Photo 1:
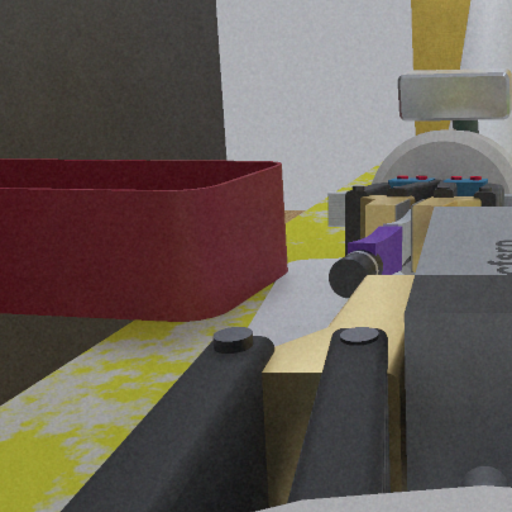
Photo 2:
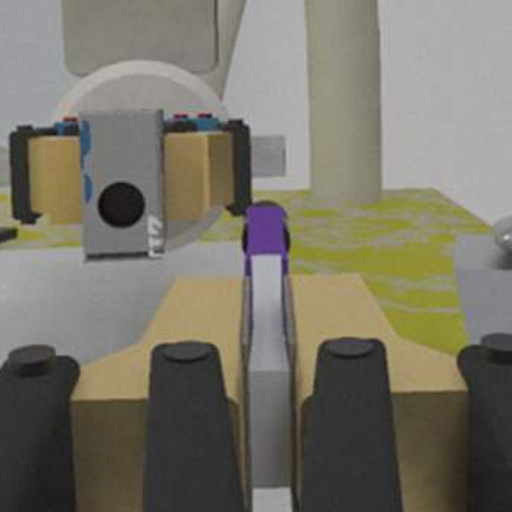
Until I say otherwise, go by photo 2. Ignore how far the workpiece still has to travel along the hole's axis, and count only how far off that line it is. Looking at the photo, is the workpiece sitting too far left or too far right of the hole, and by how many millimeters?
Too far right, 30.9 mm

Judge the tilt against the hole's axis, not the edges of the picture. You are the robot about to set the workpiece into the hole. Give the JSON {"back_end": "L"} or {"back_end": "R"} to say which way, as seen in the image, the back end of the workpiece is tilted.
{"back_end": "L"}

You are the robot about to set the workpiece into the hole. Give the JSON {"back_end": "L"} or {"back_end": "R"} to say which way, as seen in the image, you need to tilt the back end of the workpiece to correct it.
{"back_end": "R"}

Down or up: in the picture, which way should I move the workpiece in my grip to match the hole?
up

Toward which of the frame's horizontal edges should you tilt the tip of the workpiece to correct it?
Toward the bottom edge

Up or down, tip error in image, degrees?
Up 8°
